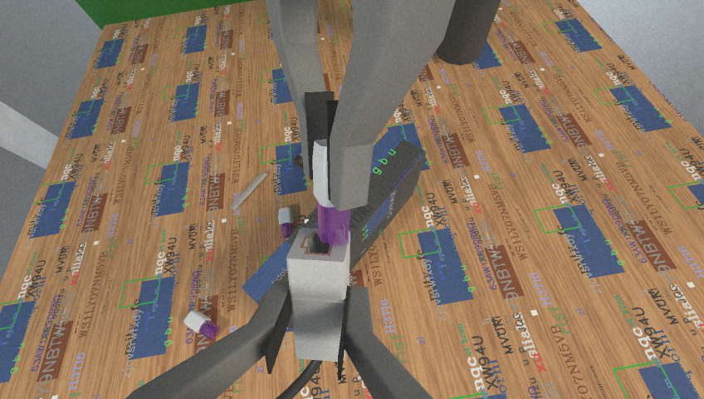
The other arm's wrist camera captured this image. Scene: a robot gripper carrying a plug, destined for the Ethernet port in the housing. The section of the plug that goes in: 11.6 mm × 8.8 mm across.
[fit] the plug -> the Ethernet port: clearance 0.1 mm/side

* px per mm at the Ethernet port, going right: 2.9
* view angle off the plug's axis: 61°
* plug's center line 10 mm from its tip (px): (335, 212)
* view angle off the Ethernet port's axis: 56°
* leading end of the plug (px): (335, 237)

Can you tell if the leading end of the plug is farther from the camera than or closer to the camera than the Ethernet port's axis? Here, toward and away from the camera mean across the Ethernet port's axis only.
farther
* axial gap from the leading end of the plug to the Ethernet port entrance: 0.9 mm
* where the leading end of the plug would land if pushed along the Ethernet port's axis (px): (335, 239)

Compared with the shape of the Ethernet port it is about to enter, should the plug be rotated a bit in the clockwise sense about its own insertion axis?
Yes

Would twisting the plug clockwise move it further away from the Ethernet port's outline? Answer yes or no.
No
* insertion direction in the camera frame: [-0.02, 0.90, 0.43]
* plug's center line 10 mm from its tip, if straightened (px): (335, 213)

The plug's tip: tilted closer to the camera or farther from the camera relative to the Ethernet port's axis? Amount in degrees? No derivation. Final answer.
4° closer

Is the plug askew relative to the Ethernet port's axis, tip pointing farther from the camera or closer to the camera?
closer
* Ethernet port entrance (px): (320, 243)
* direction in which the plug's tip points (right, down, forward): [-0.02, 0.93, 0.36]
